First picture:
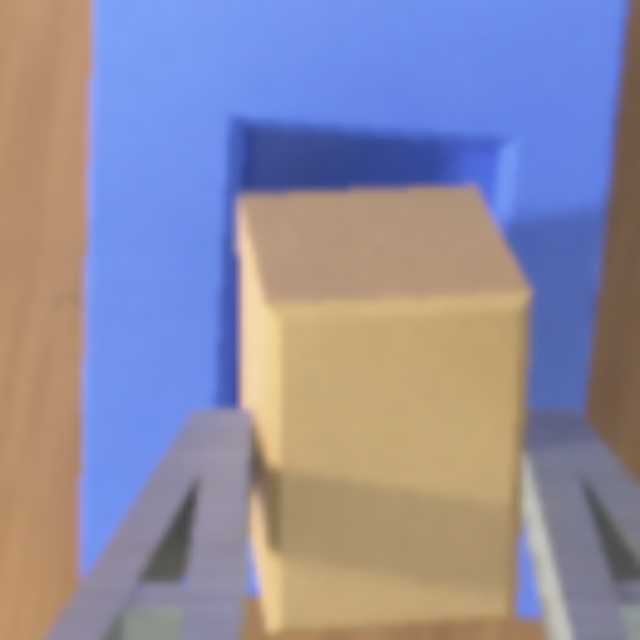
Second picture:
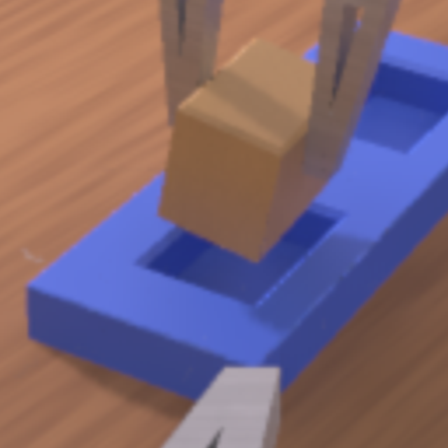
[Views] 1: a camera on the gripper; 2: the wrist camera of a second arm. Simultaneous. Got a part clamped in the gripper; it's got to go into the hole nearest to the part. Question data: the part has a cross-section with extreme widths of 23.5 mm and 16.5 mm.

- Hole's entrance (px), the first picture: (360, 305)
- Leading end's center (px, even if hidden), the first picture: (355, 340)
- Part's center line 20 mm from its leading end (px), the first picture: (397, 471)
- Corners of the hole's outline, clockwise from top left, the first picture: (242, 130), (502, 151), (472, 470), (226, 449)
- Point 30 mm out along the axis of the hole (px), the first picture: (334, 498)
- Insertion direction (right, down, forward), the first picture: [0.08, -0.28, 0.96]
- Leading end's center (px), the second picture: (244, 203)
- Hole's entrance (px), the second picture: (243, 238)
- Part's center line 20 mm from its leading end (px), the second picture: (268, 92)
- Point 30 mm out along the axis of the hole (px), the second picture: (246, 60)
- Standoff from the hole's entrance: 6.2 mm
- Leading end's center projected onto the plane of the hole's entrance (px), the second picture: (243, 238)
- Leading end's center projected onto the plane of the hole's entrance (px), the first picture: (360, 306)
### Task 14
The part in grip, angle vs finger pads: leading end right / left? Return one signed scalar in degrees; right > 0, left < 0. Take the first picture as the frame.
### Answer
-6.4
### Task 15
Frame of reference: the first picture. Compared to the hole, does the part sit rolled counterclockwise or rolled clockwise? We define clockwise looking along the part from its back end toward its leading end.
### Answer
Counterclockwise
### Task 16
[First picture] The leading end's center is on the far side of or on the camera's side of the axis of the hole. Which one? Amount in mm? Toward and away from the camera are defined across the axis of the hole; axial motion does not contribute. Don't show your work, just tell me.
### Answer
Far side, 0.1 mm
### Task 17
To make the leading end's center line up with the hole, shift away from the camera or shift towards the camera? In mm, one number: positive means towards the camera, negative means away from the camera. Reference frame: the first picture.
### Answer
+0.1
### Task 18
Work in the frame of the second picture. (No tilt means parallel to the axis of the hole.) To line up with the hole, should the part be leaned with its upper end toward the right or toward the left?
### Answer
Its upper end should be leaned toward the left.
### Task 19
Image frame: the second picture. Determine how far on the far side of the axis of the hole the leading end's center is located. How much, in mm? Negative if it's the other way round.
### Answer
-0.1
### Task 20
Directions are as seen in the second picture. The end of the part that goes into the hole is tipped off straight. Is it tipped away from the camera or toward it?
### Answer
away
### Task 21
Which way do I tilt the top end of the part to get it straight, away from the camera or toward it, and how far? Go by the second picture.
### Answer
Away from the camera, 5.1 degrees
